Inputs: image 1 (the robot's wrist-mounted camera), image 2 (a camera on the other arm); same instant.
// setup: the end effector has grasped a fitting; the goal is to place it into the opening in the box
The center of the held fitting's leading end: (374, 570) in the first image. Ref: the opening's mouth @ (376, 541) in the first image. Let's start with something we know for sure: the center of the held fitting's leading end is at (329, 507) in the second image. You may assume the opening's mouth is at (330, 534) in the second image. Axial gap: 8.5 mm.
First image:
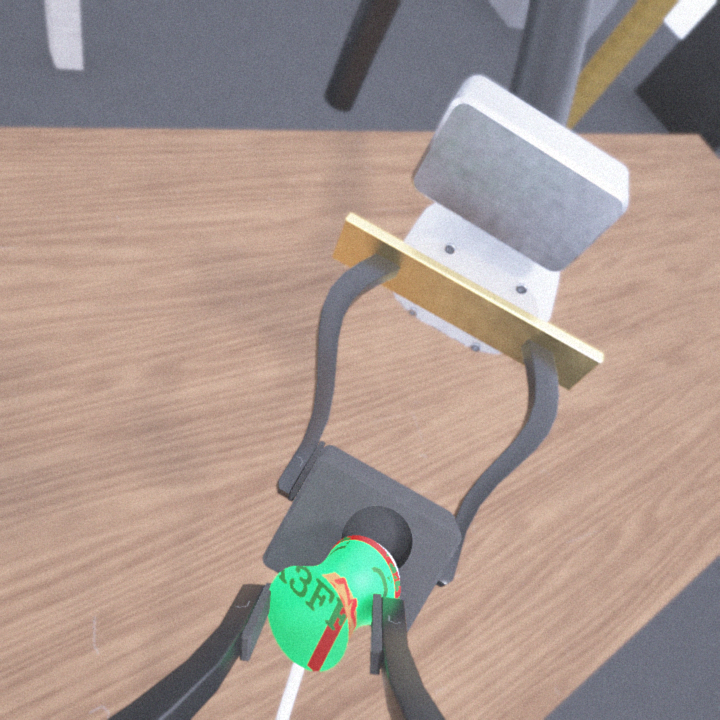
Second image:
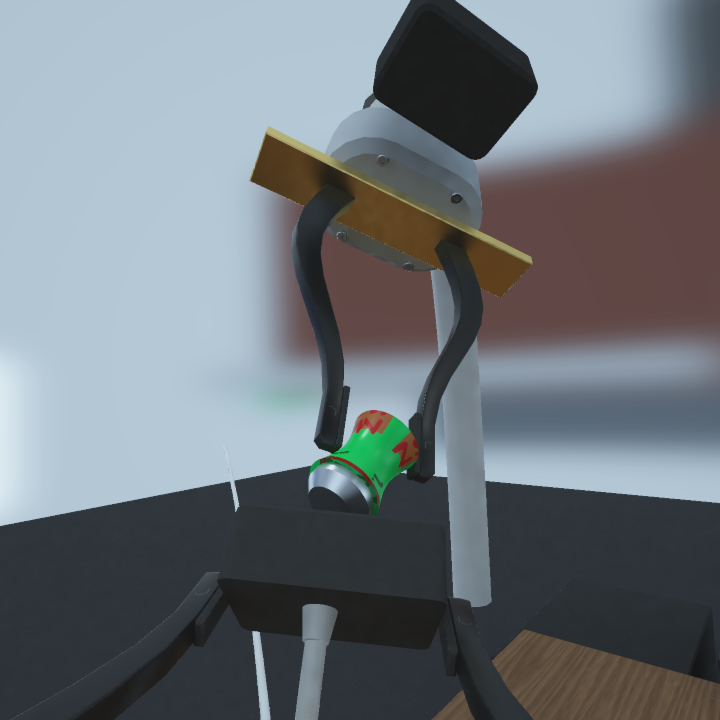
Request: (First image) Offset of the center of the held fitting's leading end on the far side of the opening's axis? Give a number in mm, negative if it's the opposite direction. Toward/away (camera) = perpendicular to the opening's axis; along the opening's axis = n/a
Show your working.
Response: The first image: tip at (374, 570), opening at (376, 541)
The second image: tip at (329, 507), opening at (330, 534)
Let g be the gap along the axis, d the offset away from the first image's camera, and s the offset to the right in the first image
s ≈ -0.5 mm
In the first image it looks 7.0 mm out along the axis: 0.36 g + 0.93 d = 7.0
In the second image it looks 6.2 mm out along the axis: 0.92 g - 0.37 d + 0.15 s = 6.2
Solving: g = 8.5 mm, d = 4.2 mm
=> +4.2
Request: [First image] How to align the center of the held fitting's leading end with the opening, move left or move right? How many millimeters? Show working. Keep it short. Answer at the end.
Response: Tip at (374, 570), opening at (376, 541)
Gap along the axis ≈ 8.5 mm
Pushed straight in, it lands at (374, 556)
Its miss has a component of 2.0 px left
Scale that way ≈ 3.79 px/mm
Offset = 2.0 / 3.79 = 0.5 mm
=> Right, 0.5 mm
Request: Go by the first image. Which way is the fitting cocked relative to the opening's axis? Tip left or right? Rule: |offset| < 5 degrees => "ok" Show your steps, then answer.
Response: Tip at (374, 570)
20 mm back along its center line: (327, 602)
If it were straight, that would be at (372, 613)
The difference has a component of 45.8 px left
At about 4.72 px/mm, that's 45.8 / 4.72 = 9.7 mm
Its back end leans asin(9.7 / 20) = 29° that way, so its tip points right
=> Right
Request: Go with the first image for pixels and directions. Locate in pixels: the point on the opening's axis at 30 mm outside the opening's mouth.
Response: (375, 597)
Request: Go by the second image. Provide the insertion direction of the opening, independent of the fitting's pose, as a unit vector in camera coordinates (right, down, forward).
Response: [-0.10, 0.73, -0.67]
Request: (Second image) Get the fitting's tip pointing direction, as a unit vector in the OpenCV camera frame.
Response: [-0.52, 0.47, -0.72]
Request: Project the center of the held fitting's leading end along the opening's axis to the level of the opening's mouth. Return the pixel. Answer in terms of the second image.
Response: (324, 541)
